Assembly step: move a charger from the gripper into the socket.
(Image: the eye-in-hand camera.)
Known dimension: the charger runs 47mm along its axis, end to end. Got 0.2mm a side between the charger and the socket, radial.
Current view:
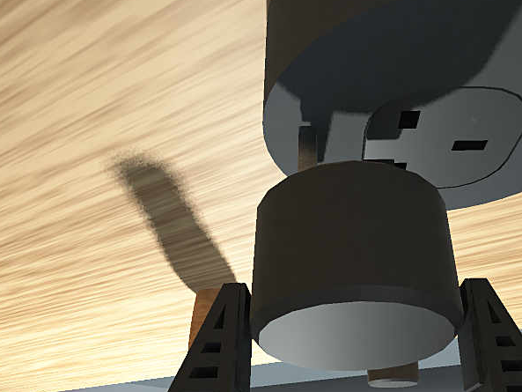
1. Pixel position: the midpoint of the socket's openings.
[440, 145]

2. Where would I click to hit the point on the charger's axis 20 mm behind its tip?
[350, 230]

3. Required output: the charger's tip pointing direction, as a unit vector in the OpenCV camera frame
[-0.02, -0.85, 0.52]

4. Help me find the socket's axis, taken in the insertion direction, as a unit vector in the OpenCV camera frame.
[-0.02, -0.91, 0.40]

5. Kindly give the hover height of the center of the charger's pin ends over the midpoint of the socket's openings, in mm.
3.9 mm

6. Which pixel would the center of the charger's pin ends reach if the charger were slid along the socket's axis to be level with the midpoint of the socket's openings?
[347, 150]

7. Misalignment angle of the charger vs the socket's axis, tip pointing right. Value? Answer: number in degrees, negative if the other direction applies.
-1

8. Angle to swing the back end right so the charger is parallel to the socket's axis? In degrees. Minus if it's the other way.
-1

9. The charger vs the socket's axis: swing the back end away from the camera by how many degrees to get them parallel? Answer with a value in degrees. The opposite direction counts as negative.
8
